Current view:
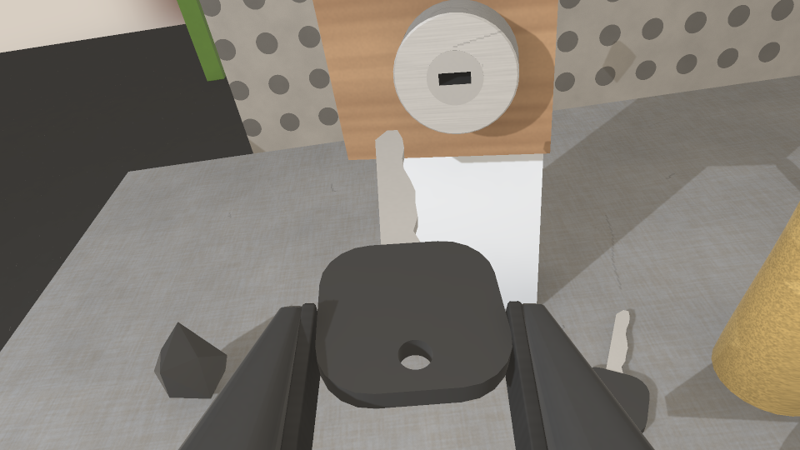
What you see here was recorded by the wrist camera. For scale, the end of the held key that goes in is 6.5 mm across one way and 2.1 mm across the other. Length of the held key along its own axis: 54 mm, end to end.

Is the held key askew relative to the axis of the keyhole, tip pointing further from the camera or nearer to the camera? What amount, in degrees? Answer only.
0°
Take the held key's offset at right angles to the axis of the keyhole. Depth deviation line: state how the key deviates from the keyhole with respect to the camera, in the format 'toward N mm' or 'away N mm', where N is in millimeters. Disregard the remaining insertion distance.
away 3.7 mm
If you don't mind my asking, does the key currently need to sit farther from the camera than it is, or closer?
closer
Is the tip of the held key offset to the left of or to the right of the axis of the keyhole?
Left
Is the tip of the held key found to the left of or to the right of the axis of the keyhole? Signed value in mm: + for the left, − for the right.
+9.0
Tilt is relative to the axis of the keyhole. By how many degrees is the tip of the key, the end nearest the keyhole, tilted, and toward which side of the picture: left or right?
13° to the left
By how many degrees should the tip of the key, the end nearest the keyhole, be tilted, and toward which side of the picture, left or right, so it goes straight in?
13° to the right
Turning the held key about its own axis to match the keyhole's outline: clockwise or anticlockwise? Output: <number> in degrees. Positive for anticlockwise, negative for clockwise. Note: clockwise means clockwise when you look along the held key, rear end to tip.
+6
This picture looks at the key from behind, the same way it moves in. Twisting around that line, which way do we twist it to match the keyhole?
Counterclockwise.
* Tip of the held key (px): (392, 135)
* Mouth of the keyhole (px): (454, 78)
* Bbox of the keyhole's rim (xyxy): [438, 71, 471, 85]
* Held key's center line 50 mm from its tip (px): (415, 367)
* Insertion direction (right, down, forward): [0.16, -0.63, 0.76]
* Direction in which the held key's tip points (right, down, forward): [-0.07, -0.67, 0.74]
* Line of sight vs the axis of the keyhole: 23°
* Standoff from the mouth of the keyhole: 24.2 mm
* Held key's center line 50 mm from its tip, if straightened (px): (315, 349)
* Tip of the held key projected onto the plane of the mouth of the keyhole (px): (411, 82)
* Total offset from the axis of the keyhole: 9.7 mm
